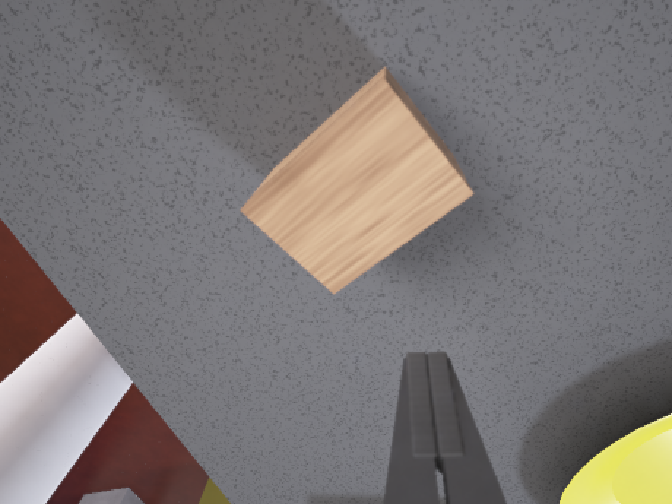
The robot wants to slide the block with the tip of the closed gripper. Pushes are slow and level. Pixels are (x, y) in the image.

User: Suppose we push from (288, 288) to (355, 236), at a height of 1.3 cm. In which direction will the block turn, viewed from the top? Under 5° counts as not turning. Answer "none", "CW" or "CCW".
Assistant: CCW
